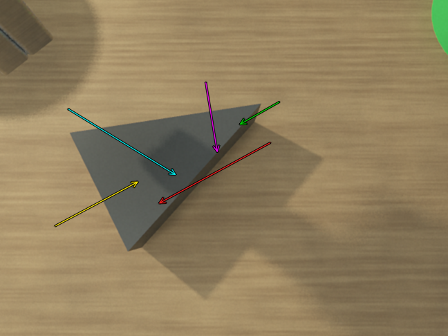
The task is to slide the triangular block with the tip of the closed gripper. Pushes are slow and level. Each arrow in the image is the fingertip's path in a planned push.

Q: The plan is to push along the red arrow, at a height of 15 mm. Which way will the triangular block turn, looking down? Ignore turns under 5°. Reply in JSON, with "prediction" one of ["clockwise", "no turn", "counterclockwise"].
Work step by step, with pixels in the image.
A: The push goes from (270, 142) to (159, 202).
In the image, it goes mostly left.
The center of mass is at (159, 165).
The push's line passes below the center of mass.
Pushing left, below the center of mass, turns it clockwise.
Answer: {"prediction": "clockwise"}
